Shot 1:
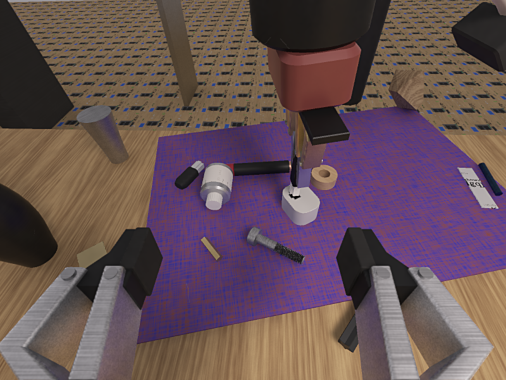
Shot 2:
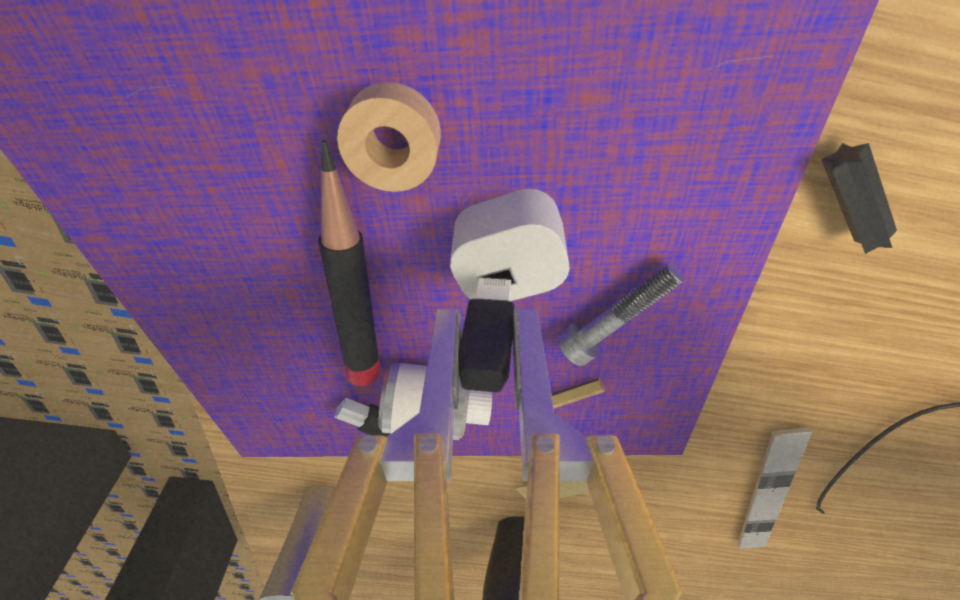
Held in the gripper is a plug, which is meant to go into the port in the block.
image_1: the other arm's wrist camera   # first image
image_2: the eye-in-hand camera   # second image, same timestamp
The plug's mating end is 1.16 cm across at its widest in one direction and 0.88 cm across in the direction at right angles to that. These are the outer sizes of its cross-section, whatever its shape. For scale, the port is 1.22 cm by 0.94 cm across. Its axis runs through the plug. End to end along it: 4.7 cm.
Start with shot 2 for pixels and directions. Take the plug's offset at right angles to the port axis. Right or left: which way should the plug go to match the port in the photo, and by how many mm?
Right, 1 mm
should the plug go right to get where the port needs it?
yes
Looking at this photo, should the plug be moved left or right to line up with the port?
It should be moved right.
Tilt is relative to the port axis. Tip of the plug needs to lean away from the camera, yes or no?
No
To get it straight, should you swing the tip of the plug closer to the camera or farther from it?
closer
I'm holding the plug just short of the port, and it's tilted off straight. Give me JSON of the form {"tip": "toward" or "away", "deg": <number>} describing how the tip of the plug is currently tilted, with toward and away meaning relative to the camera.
{"tip": "away", "deg": 4}
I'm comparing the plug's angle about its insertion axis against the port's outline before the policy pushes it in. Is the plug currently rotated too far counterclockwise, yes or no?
No.
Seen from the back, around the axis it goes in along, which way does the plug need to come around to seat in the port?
Counterclockwise
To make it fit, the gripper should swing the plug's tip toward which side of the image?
Left
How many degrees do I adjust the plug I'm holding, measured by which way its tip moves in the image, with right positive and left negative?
-4°
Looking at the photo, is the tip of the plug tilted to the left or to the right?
To the right.
